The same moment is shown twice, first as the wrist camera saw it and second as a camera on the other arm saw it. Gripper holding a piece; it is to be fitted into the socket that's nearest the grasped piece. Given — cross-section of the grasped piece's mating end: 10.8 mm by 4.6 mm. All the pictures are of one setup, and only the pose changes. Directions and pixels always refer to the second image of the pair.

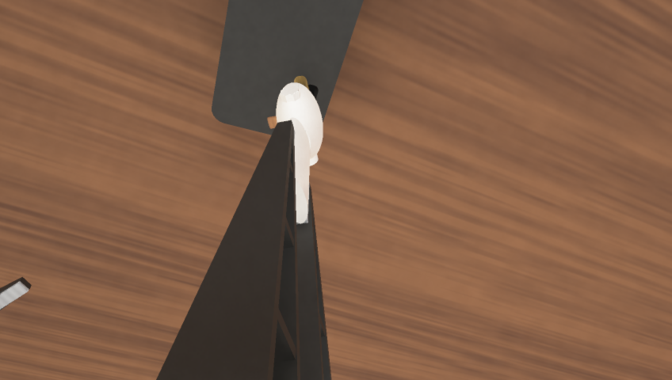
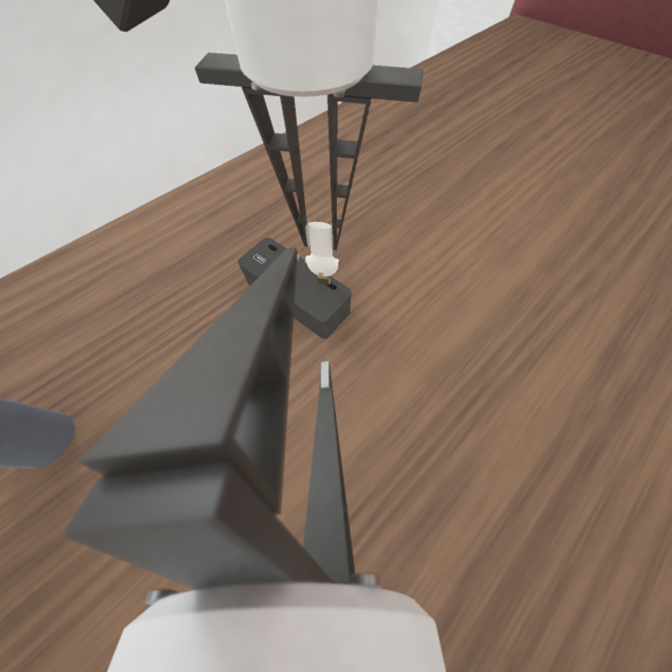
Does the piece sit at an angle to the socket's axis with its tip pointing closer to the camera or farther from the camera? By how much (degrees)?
0°

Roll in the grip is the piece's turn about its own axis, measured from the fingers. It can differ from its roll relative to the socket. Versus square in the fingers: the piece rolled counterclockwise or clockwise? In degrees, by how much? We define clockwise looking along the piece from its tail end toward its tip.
0°
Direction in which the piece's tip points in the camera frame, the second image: [0.01, 0.45, 0.89]

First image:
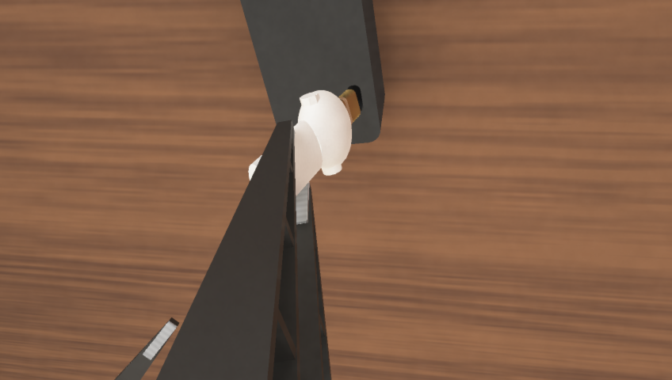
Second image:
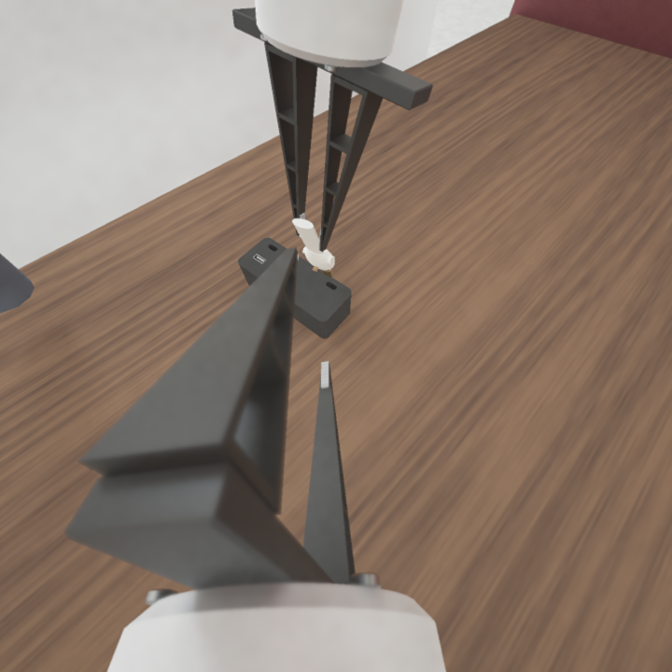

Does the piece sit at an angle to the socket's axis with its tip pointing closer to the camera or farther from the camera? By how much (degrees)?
Farther, 7°

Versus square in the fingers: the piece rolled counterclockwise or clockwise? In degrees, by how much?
Counterclockwise, 10°
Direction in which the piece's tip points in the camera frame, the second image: [0.23, 0.31, 0.92]

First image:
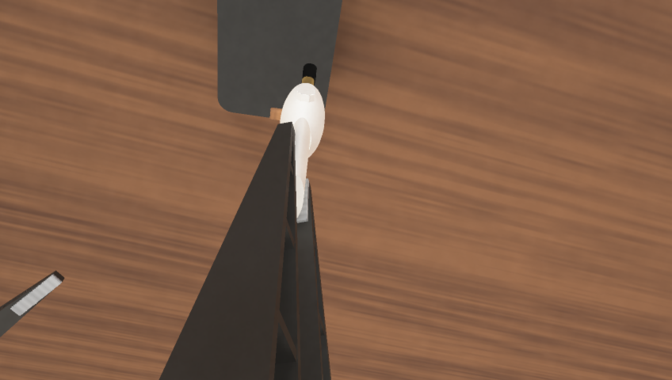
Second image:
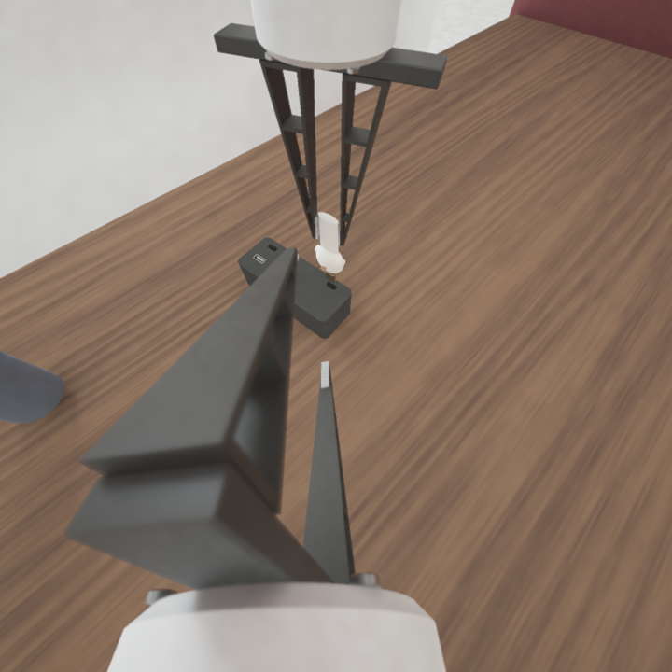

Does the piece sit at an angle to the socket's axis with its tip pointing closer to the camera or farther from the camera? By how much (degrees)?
0°

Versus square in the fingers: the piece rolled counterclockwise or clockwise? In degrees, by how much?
Clockwise, 20°
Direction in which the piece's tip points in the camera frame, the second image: [0.01, 0.45, 0.89]

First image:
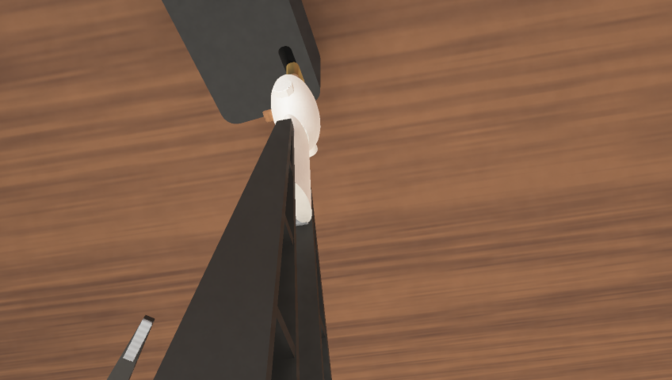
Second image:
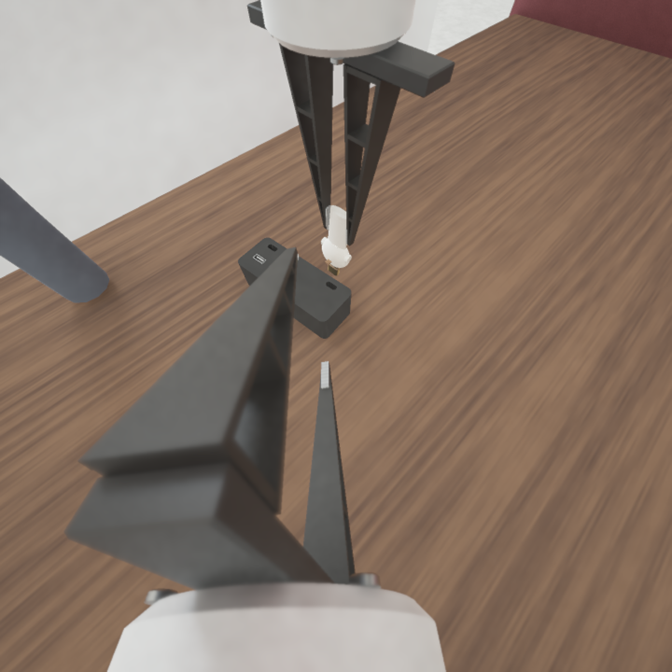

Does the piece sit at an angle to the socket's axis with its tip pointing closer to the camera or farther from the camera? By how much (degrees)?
Farther, 4°

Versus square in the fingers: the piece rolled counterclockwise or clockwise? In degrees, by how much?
Counterclockwise, 4°
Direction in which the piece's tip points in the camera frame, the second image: [-0.08, 0.39, 0.92]
